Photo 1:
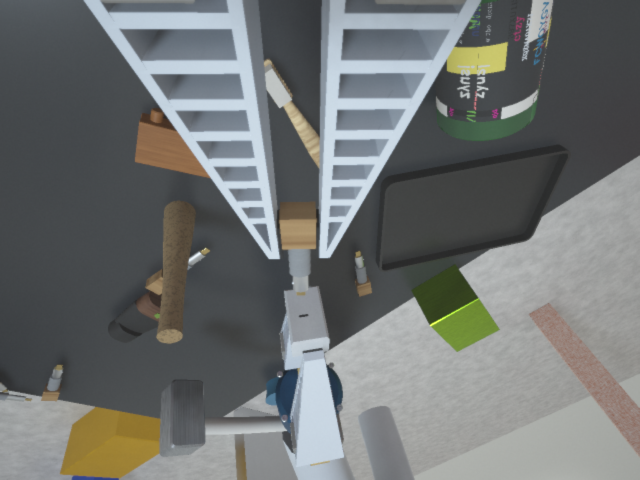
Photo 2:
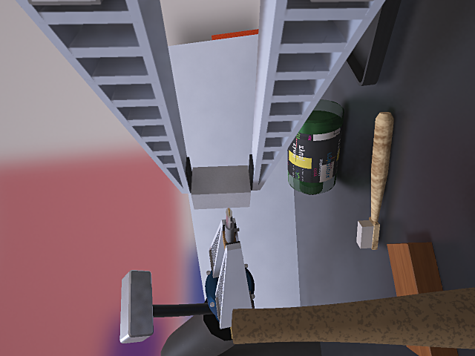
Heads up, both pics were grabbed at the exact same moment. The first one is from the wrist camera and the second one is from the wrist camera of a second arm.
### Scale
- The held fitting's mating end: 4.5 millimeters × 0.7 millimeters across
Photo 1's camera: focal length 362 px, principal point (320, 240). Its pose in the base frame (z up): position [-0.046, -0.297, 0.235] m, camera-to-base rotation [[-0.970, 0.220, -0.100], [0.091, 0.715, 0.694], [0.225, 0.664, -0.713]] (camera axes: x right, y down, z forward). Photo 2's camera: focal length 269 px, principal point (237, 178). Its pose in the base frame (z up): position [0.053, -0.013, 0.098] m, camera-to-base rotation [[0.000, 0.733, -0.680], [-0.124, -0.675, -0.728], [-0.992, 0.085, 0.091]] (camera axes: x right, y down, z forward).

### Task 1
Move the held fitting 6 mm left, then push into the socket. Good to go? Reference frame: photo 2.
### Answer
Not yet. Roll the held fitting 8 degrees counterclockwise, as seen from its back end. Then make that move, and slide it straight in.
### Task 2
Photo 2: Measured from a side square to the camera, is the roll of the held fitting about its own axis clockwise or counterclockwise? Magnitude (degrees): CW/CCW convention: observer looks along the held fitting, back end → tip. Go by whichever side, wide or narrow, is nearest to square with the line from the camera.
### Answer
Hard to tell from this view: probably between 22 degrees clockwise and 16 degrees counterclockwise. I'd look again from closer, or from another side.
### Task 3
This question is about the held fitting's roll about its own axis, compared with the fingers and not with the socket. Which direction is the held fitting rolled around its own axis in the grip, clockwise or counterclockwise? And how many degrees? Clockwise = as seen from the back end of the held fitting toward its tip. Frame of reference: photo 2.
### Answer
Can't tell exactly from this view: somewhere between 15 degrees clockwise and 15 degrees counterclockwise. I'd look again from closer, or from another side.
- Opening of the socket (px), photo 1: (303, 315)
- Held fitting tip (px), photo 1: (301, 294)
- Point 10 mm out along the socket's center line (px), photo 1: (303, 306)
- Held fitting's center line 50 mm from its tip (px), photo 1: (298, 230)
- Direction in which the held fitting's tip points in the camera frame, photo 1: [-0.02, 0.63, 0.77]
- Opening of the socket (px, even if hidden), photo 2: (219, 197)
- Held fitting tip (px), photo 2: (229, 207)
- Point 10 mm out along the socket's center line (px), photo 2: (220, 206)
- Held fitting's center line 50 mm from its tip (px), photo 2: (229, 241)
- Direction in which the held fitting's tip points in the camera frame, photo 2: [0.01, -0.62, -0.79]
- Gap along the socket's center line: 12 mm
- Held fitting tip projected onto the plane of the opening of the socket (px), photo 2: (228, 197)
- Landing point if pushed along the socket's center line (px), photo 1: (301, 306)
